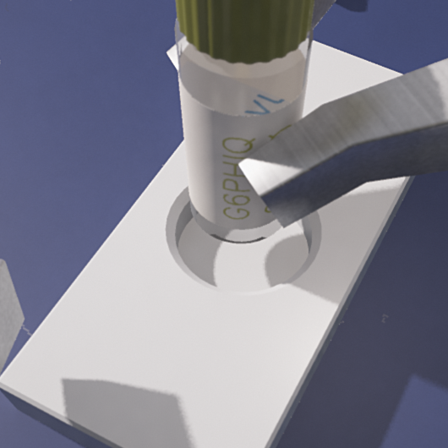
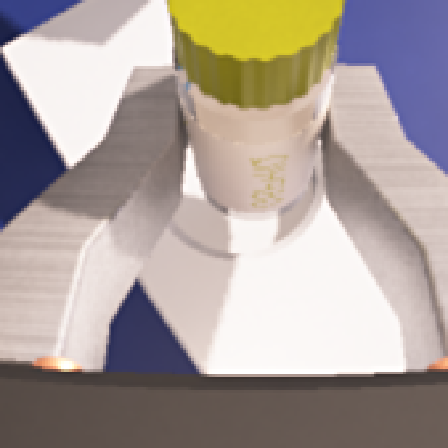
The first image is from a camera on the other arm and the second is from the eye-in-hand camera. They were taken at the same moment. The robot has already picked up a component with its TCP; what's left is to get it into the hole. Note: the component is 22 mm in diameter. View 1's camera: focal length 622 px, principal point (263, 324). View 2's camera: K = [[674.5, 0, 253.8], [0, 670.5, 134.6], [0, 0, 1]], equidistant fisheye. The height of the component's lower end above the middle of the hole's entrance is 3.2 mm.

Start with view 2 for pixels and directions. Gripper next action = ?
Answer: It's lined up and straight, so guide it straight in.
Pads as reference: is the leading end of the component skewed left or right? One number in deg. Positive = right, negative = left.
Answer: 0
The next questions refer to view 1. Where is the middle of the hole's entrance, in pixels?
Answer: (244, 227)
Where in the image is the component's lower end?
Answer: (240, 208)
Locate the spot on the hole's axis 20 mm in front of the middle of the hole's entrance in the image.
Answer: (245, 167)
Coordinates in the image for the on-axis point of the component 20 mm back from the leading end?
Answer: (241, 144)
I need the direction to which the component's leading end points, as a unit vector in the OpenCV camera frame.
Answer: [-0.05, 0.46, 0.89]
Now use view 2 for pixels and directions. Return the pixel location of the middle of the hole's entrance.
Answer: (238, 173)
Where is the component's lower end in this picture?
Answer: (253, 170)
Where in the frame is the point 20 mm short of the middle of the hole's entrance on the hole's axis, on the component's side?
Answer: (236, 132)
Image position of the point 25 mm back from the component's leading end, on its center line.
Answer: (254, 114)
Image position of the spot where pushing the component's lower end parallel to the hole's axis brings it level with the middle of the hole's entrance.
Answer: (253, 176)
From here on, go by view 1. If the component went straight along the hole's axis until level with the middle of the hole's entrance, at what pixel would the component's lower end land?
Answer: (240, 217)
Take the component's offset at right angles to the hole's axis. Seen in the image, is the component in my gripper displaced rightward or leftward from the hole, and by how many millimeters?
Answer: Leftward, 1.0 mm
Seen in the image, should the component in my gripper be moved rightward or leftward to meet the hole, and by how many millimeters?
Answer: Rightward, 1.0 mm
